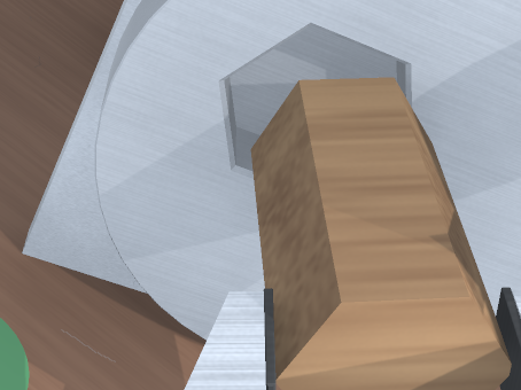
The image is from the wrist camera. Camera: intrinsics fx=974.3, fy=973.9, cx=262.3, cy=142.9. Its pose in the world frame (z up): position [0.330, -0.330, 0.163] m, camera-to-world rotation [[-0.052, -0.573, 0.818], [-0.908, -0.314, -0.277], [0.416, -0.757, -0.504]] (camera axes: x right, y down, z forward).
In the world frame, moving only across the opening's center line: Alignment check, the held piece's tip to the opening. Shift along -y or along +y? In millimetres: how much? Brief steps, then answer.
Move right ≈ -4.0 mm, along [-0.03, -0.84, 0.54]
Move to the far side ≈ -6.4 mm, along [-0.02, -0.54, -0.84]
y: -4.0 × -0.84 + -6.4 × -0.54 = 6.8 mm
Final answer: +y, 6.8 mm

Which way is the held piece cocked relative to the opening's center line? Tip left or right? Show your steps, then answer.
Tip at (342, 146)
50 mm back along its center line: (384, 328)
If it were straight, that would be at (367, 323)
The difference has a component of 16.4 px right
At about 6.32 px/mm, that's 16.4 / 6.32 = 2.6 mm
Its tail end leans asin(2.6 / 50) = 3° that way, so its tip points left
Final answer: left

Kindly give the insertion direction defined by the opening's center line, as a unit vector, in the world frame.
[1.00, -0.04, 0.00]

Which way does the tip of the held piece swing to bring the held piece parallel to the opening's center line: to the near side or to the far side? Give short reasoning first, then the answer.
If it were straight, the held piece would be seen about 35° from end-on
It's seen about 37° from end-on
Its tail end leans 37 - 35 = 2° to the far side, so its tip points to the near side
Final answer: far side

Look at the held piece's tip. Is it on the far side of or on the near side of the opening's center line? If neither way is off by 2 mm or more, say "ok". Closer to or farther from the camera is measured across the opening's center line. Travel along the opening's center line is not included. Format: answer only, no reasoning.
far side

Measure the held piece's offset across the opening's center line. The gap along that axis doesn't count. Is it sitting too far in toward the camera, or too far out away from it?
Too far out away from it

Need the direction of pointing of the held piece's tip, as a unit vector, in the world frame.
[1.00, 0.02, 0.00]

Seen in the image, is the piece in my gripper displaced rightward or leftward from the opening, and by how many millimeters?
Rightward, 4.0 mm

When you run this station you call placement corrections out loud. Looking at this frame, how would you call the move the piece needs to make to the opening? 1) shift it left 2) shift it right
1

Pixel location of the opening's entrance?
(318, 119)

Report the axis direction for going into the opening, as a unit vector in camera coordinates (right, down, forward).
[-0.01, -0.56, 0.83]

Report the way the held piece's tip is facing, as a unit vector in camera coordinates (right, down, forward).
[-0.07, -0.58, 0.81]

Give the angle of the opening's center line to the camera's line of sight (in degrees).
33°

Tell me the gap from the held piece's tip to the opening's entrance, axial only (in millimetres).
1.2 mm

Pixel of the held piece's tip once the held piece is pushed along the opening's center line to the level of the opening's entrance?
(341, 142)
